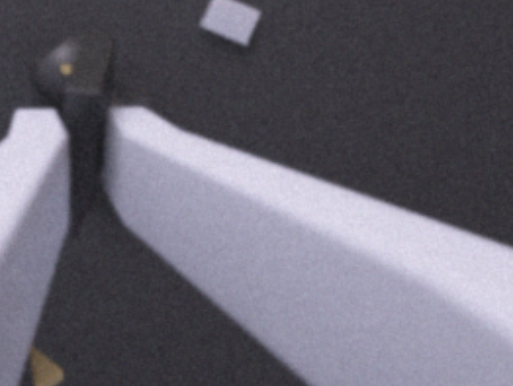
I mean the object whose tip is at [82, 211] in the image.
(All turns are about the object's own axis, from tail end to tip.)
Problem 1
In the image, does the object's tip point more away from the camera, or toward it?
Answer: Away
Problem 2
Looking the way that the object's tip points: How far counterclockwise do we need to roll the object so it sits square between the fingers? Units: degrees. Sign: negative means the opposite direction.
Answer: 16
